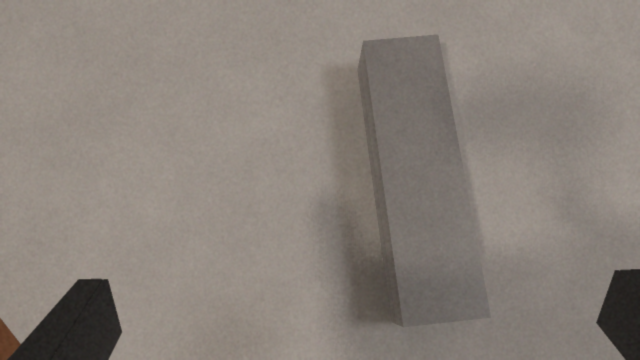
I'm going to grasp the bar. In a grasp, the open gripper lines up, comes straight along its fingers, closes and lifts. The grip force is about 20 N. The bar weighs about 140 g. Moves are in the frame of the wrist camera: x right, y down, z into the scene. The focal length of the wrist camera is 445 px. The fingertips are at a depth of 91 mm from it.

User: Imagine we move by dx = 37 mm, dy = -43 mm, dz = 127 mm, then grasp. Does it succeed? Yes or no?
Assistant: Yes
